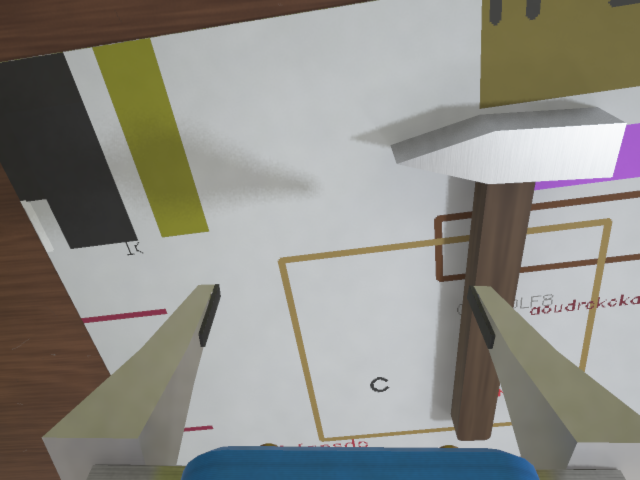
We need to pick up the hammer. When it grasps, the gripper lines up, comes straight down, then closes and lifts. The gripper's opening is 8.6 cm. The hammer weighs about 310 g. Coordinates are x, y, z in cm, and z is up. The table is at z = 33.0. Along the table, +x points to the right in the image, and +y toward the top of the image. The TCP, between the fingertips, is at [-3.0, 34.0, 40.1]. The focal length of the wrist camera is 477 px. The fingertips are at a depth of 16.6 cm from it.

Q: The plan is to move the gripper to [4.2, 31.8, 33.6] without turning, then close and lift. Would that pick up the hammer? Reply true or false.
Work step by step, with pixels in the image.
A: Open fingertips: [398, 247] and [575, 248]
Their height above the table: 0.6 cm
Way in: clear.
The fingers overlap it by 1.1 cm from their tips.
Width at the pads: 1.9 cm
Once gripped, the pads press on it head-on.
Weight: about 310 g
Center of mass: [514, 171], 4.2 cm horizontally from the middle of where it's gripped
The pads can hold that.
Answer: true
